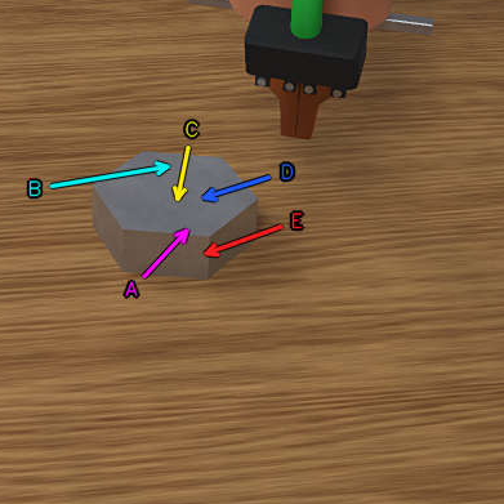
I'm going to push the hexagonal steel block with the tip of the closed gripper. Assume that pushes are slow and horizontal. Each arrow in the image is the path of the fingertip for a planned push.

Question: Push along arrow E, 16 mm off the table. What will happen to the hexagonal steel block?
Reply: It slides, and turns clockwise by about 15° (seen from above).
